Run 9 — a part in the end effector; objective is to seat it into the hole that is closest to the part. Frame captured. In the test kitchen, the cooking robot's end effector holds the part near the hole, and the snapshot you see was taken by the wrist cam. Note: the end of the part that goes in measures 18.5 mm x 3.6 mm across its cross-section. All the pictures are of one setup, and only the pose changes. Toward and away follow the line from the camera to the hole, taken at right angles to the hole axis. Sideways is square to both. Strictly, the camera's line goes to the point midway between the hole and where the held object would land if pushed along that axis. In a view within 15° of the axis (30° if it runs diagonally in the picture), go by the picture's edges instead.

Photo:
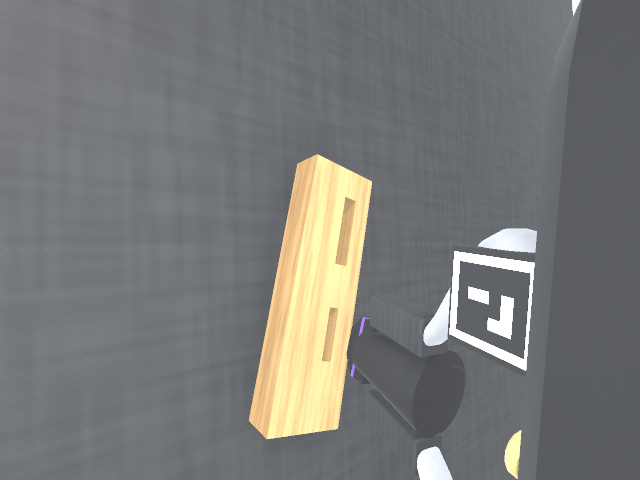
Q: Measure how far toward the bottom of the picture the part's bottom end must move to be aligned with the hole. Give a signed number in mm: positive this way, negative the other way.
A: 0.0
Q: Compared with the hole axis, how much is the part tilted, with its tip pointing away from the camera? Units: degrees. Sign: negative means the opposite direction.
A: 2
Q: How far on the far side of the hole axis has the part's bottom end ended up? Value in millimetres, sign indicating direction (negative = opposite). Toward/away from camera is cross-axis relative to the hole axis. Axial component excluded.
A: 0.0
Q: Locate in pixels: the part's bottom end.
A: [351, 340]

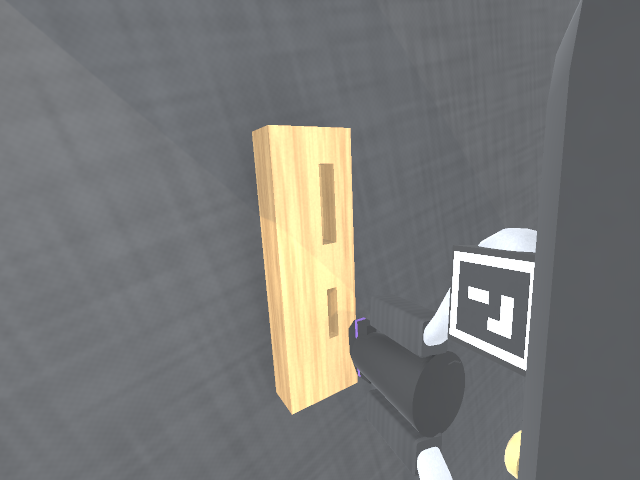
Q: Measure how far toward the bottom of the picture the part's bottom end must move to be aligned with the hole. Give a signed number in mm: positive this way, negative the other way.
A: -4.3
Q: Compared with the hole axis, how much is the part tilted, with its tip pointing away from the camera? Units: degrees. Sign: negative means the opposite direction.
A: 3
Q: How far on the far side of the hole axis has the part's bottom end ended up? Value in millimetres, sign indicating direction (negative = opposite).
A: 4.2
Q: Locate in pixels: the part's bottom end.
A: [351, 340]

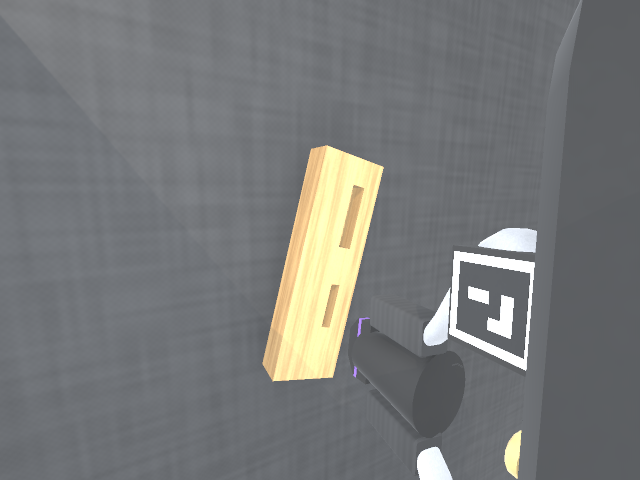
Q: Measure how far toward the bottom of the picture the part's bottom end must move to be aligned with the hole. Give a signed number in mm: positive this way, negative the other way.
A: -5.7
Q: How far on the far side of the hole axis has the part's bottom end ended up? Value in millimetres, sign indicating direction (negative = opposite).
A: -6.2
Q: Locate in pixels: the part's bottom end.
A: [351, 340]

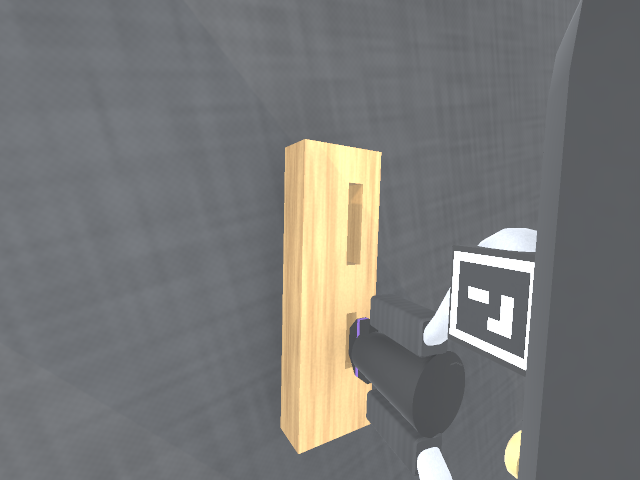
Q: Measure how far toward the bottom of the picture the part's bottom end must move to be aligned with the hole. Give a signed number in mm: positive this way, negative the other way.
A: 0.0
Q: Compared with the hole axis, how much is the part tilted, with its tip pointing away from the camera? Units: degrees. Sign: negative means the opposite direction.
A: 0
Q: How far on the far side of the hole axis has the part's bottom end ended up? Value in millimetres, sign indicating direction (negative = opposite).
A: 0.0
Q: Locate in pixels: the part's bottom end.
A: [351, 340]

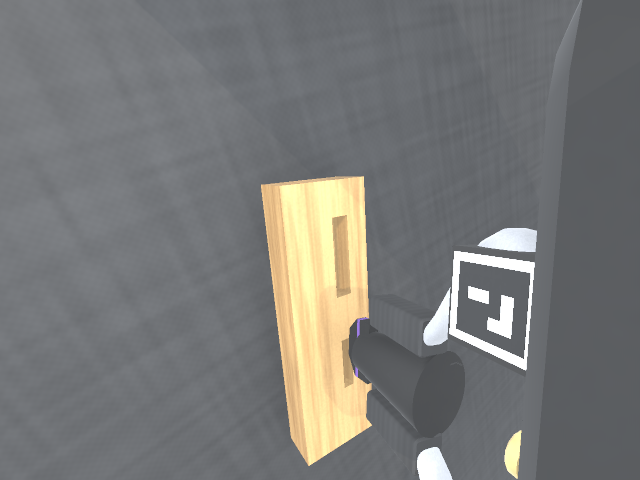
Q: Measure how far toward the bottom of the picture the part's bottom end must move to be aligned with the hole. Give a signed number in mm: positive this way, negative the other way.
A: 6.5
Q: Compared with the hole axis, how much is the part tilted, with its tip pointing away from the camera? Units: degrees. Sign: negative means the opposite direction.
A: 5
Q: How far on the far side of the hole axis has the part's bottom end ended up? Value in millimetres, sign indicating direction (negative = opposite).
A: -7.9
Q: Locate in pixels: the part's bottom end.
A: [351, 340]

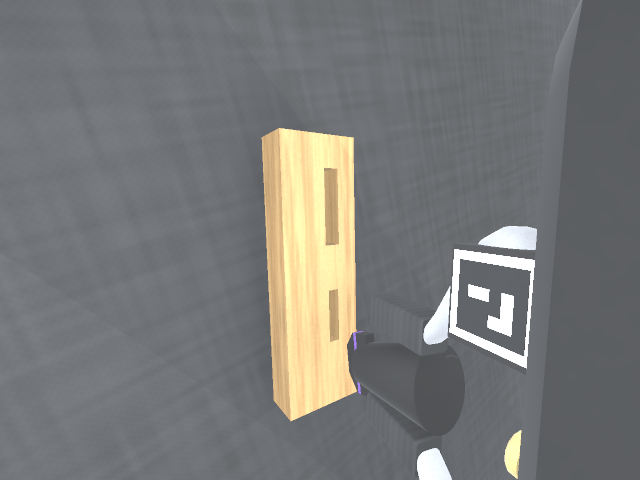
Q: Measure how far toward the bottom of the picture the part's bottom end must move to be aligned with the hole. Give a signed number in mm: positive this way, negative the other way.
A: -9.9
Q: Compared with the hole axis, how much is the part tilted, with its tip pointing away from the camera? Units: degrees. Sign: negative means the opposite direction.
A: 6
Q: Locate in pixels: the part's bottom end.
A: [350, 357]

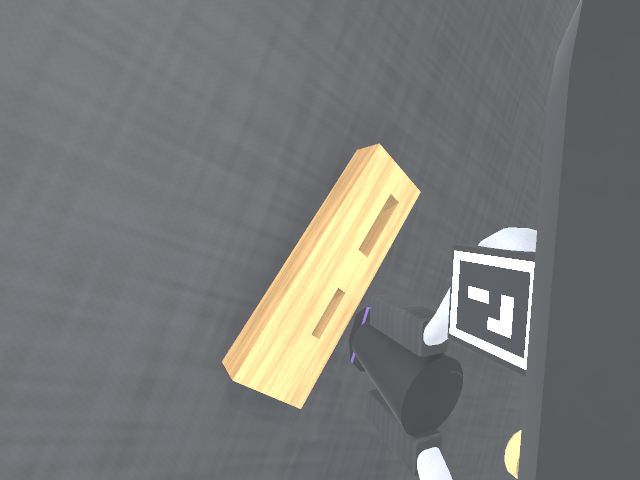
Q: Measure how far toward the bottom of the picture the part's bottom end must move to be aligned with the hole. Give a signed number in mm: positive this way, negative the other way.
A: 0.0
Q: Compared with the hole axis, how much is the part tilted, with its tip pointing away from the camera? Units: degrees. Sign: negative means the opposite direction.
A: 0
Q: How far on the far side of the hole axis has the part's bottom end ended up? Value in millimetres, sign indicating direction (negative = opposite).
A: 4.1
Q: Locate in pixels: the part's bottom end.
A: [354, 326]

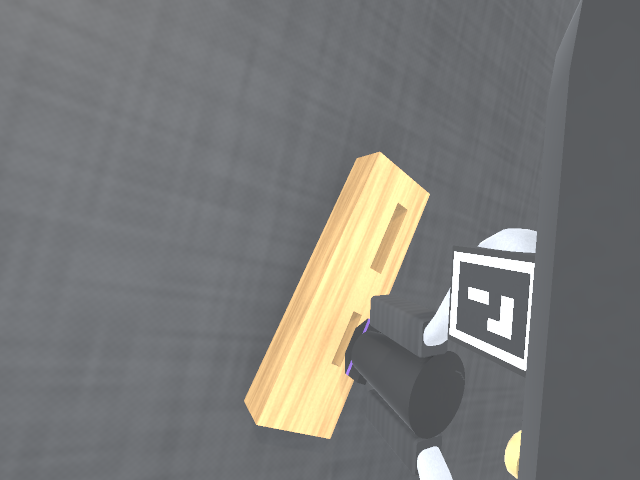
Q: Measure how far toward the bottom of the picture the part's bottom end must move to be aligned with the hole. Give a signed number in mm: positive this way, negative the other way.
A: 0.1
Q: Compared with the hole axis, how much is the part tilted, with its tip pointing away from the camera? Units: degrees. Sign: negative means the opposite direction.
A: 0
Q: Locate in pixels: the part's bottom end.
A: [351, 341]
